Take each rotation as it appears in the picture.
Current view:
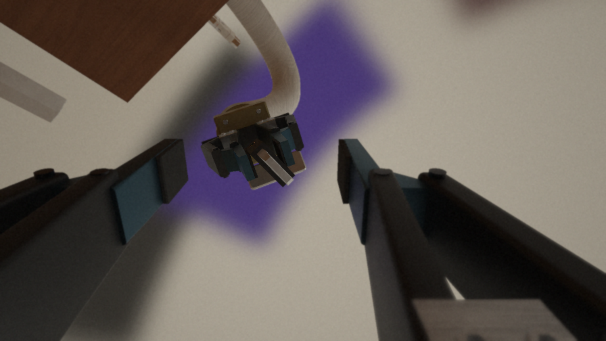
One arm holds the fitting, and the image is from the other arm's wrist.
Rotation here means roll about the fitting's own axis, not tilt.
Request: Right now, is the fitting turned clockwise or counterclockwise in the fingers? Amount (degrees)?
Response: 25 degrees counterclockwise

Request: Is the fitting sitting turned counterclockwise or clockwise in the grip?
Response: counterclockwise
